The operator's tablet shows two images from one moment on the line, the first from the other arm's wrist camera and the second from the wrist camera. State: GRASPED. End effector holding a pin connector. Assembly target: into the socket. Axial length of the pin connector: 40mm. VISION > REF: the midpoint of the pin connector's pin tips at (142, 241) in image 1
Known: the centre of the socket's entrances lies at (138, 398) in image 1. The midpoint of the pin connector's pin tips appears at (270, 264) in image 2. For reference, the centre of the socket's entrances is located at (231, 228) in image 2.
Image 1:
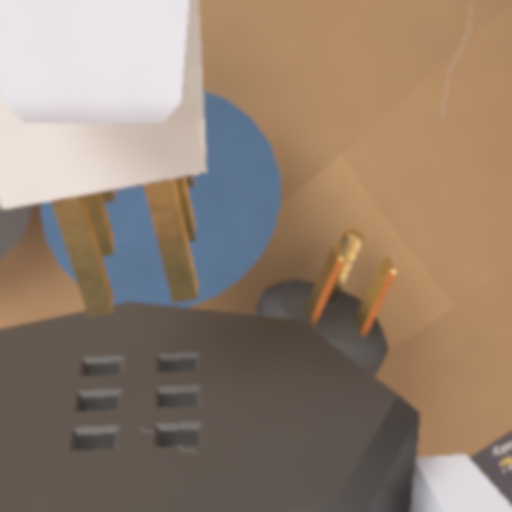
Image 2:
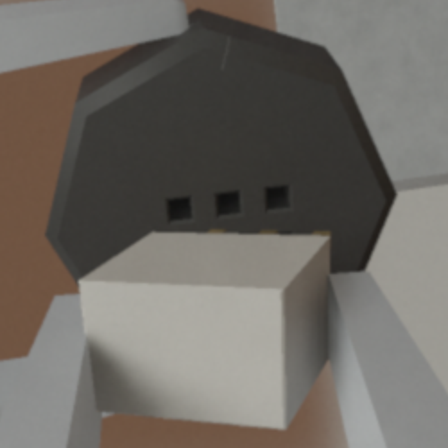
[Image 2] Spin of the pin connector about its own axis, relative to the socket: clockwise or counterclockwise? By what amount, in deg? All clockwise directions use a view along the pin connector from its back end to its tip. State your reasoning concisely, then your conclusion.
Across its tip, its midline runs from (213, 262) to (330, 266)
Matched to the socket, that would run from (213, 263) to (330, 264)
So it's rolled about 2° clockwise
So: clockwise, 2 degrees
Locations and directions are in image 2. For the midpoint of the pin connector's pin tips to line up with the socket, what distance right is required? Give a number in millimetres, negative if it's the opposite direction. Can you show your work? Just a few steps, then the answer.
Tip at (270, 264), socket at (231, 228)
Gap along the axis ≈ 14.1 mm
Pushed straight in, it lands at (262, 230)
Its miss has a component of 29.5 px right
Scale that way ≈ 6.12 px/mm
Offset = 29.5 / 6.12 = 4.8 mm
So: -4.8
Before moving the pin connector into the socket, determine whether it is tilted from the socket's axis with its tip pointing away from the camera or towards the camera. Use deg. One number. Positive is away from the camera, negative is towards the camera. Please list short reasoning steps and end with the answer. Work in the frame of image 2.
Tip at (270, 264)
30 mm back along its center line: (208, 327)
If it were straight, that would be at (293, 356)
The difference has a component of 39.0 px towards the camera
At about 7.01 px/mm, that's 39.0 / 7.01 = 5.6 mm
Its back end leans asin(5.6 / 30) = 11° that way, so its tip points away from the camera
So: 11
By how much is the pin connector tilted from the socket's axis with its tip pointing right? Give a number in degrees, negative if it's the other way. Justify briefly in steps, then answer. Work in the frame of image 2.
Tip at (270, 264)
30 mm back along its center line: (208, 327)
If it were straight, that would be at (293, 356)
The difference has a component of 76.9 px left
At about 7.94 px/mm, that's 76.9 / 7.94 = 9.7 mm
Its back end leans asin(9.7 / 30) = 19° that way, so its tip points right
So: 19
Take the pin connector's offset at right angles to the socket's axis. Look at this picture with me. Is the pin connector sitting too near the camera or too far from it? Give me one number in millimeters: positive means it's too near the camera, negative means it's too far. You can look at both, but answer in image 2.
-1.7 mm
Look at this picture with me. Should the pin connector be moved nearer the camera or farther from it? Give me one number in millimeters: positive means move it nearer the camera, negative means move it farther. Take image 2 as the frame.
+1.7 mm
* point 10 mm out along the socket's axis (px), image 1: (132, 303)
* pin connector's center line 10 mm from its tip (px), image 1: (120, 155)
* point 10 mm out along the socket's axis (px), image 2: (235, 251)
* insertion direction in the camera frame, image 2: [0.00, -0.53, 0.85]
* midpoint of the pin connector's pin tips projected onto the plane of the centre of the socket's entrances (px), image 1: (150, 375)
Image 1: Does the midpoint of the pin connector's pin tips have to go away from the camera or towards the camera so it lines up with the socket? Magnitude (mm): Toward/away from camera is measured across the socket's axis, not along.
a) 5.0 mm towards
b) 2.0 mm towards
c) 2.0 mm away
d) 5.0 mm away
a
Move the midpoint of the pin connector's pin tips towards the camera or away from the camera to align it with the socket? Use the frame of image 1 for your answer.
towards
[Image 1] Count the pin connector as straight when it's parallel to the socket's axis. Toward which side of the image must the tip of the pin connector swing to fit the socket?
Left
